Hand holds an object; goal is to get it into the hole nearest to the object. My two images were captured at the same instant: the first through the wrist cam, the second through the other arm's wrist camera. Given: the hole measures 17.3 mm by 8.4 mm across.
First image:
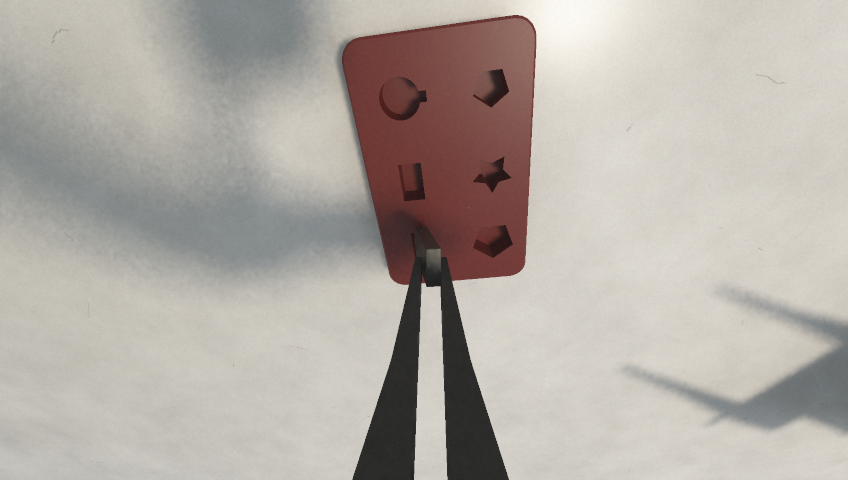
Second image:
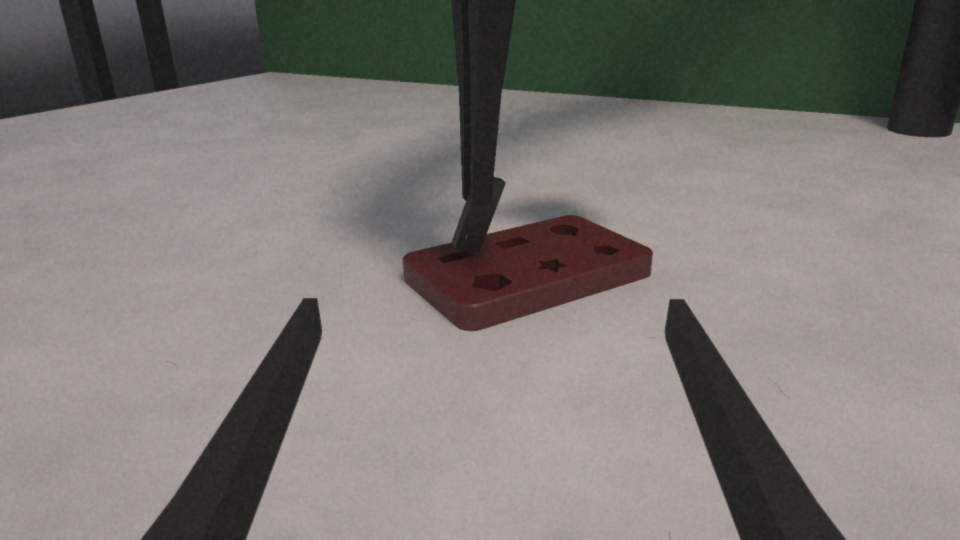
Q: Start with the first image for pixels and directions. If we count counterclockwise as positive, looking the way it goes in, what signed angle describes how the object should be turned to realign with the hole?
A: 6°
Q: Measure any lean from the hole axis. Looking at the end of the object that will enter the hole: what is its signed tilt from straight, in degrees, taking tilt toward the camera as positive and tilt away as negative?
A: -19°
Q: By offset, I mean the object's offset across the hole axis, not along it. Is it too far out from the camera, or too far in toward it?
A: Too far in toward the camera, 5.6 mm.
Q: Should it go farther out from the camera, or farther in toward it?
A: Farther out from the camera, 5.6 mm.
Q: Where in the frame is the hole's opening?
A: [421, 247]
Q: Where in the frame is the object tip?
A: [421, 241]
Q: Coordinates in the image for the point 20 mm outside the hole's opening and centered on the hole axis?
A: [421, 273]
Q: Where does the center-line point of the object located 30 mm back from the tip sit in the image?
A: [430, 261]
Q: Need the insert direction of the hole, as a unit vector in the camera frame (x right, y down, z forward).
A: [0.01, -0.54, 0.84]
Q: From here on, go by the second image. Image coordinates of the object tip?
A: [465, 247]
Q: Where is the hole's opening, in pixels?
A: [455, 256]
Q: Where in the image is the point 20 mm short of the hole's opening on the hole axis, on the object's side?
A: [453, 219]
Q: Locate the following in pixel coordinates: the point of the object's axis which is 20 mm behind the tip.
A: [478, 212]
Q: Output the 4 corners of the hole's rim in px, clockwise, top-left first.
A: [436, 257], [466, 250], [474, 255], [443, 263]
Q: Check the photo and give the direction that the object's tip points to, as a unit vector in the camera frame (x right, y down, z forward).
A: [-0.33, 0.86, 0.39]
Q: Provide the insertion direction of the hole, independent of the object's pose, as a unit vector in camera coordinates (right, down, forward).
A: [0.02, 0.91, 0.41]
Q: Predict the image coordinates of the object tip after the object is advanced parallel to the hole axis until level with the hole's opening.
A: [465, 254]
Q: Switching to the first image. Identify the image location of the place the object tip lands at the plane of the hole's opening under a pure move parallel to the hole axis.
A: [421, 237]
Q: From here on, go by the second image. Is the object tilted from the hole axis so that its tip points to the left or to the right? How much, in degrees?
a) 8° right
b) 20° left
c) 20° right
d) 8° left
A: b
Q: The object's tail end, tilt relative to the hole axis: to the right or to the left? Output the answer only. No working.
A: right
